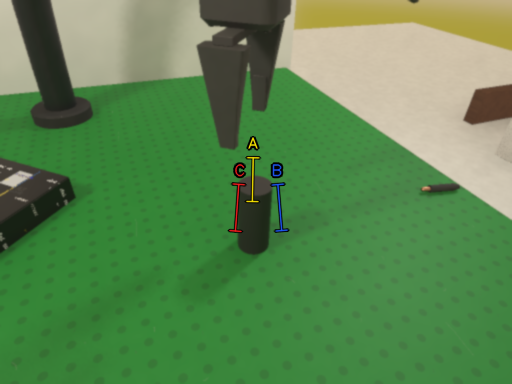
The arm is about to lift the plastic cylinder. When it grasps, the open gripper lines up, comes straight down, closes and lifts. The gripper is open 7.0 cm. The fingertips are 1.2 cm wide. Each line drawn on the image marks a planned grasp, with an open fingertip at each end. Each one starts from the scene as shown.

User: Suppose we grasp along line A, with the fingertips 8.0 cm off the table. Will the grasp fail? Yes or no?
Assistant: Yes

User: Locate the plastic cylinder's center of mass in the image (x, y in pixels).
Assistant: (254, 216)

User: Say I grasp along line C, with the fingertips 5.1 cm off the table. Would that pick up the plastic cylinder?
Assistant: No.
